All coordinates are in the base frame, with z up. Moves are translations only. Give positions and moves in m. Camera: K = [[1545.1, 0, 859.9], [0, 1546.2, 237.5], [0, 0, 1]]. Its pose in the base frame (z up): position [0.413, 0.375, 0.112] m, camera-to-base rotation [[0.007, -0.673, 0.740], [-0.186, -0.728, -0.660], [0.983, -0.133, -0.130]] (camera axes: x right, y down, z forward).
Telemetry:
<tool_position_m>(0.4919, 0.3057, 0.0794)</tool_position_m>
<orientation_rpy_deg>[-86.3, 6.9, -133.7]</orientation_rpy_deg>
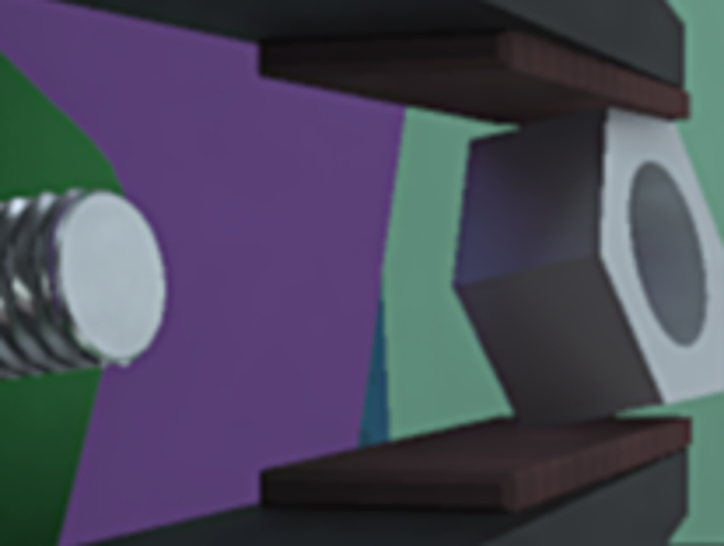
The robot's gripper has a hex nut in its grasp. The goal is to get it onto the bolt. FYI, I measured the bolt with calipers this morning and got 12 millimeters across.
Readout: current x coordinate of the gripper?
0.4919
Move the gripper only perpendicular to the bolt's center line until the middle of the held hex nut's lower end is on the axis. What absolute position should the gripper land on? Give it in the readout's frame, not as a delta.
(0.4900, 0.3131, 0.0794)
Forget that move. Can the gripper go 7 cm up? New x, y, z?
(0.4919, 0.3057, 0.1494)
